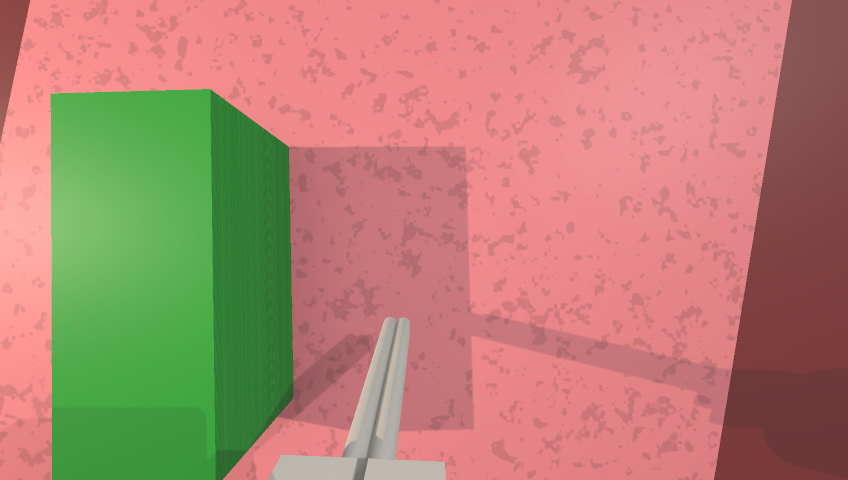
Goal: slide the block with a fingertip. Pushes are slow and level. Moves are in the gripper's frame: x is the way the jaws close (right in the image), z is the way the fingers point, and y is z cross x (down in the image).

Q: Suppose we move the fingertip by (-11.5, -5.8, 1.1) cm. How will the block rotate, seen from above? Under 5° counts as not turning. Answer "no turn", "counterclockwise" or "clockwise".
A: counterclockwise

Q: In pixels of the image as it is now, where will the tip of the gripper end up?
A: (150, 187)

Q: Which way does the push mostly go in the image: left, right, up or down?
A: left
